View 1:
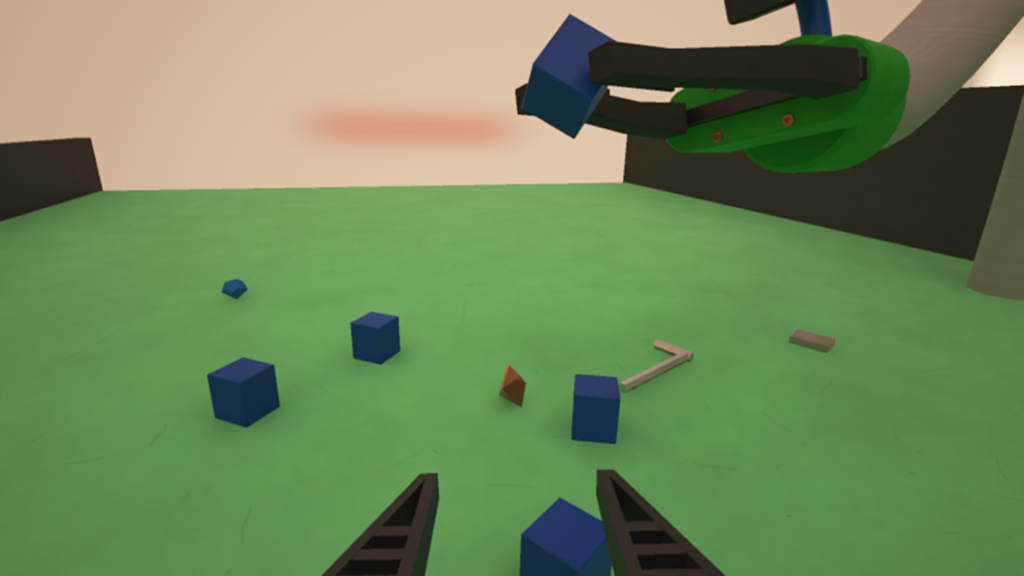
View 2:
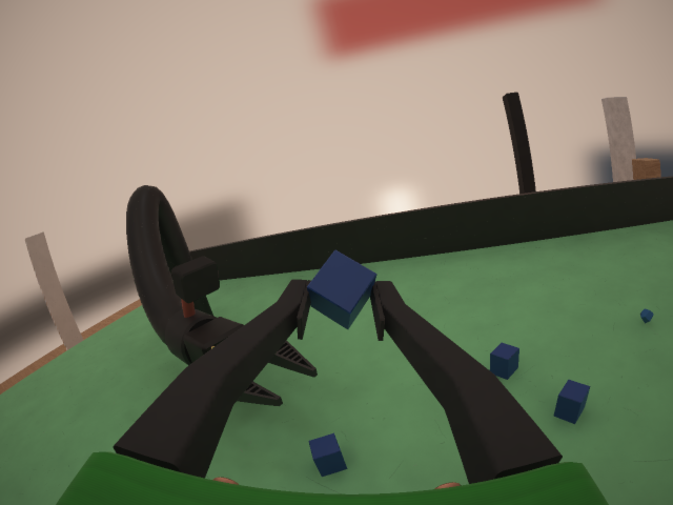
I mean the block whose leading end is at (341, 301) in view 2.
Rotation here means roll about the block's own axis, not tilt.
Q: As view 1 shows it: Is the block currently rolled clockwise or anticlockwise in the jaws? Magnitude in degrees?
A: 32.0 degrees anticlockwise

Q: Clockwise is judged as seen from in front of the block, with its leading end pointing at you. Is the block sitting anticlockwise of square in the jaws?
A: yes

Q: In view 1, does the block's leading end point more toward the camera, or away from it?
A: toward

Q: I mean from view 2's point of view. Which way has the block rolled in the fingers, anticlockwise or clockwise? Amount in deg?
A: 32.0 degrees clockwise

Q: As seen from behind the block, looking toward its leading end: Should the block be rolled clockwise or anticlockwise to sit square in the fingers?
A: anticlockwise
